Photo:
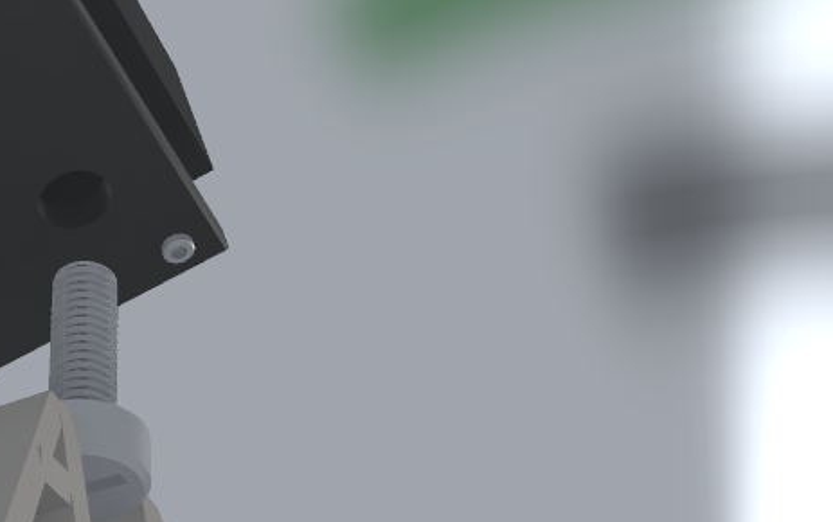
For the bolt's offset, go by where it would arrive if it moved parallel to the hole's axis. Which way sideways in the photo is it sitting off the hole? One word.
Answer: left
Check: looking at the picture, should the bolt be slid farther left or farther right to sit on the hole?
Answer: Farther right
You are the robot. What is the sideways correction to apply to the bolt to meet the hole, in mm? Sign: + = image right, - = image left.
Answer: +1.4 mm
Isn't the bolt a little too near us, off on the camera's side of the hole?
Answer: No
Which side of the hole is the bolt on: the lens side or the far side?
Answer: the far side
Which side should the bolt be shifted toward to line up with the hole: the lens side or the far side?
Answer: the lens side
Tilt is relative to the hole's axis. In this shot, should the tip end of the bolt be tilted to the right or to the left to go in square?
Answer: It should be tilted to the left.
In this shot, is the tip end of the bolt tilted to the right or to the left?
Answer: It's tilted to the right.
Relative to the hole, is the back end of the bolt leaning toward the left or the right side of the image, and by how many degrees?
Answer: Toward the left side, 12 degrees
